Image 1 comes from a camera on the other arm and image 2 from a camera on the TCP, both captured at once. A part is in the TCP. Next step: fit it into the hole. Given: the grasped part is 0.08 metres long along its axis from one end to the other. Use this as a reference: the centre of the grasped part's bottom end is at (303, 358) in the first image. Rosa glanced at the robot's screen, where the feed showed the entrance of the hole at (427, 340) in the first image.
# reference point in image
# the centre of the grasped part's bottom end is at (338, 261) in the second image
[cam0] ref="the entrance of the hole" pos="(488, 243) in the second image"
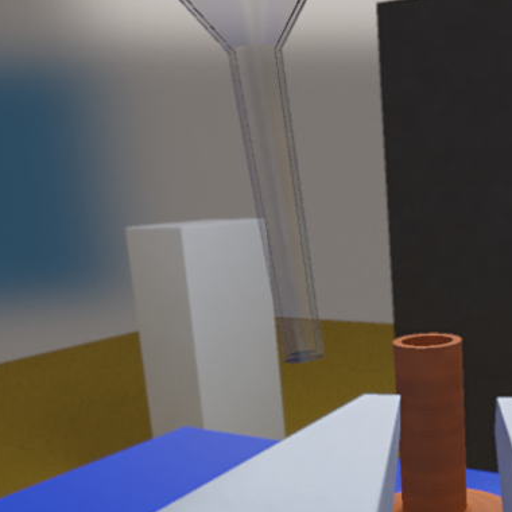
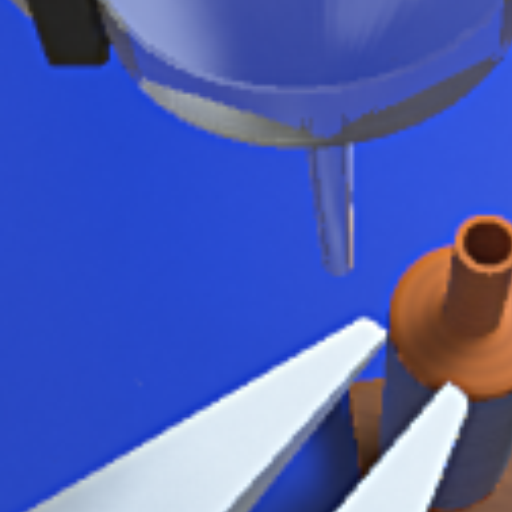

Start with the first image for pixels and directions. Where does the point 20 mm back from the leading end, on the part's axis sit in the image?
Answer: (279, 206)

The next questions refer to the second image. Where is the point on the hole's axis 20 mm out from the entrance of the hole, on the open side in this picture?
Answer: (500, 185)

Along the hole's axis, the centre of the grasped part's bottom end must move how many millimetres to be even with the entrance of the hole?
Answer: 2.2 mm

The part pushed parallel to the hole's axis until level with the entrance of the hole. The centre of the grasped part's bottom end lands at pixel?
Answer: (338, 267)

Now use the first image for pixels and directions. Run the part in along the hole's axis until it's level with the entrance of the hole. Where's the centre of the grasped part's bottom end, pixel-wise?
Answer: (305, 374)

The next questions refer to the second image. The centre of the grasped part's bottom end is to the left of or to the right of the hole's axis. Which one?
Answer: Left

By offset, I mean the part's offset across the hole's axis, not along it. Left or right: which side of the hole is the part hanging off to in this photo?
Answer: left

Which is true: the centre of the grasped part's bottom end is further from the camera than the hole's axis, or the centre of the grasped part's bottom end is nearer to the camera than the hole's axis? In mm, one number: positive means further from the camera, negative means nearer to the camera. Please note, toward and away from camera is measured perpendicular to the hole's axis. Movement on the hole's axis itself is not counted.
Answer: -7.4

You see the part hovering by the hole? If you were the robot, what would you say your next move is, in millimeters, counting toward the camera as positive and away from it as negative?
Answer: -7.4 mm

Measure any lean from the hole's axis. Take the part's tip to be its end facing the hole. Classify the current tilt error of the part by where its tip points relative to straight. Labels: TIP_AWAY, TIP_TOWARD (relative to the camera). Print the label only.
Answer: TIP_TOWARD

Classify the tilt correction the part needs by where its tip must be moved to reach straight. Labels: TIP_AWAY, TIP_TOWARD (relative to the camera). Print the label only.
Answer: TIP_AWAY

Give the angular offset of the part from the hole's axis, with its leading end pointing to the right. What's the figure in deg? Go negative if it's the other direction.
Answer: 3

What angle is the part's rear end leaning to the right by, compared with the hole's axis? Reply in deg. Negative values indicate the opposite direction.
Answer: -3
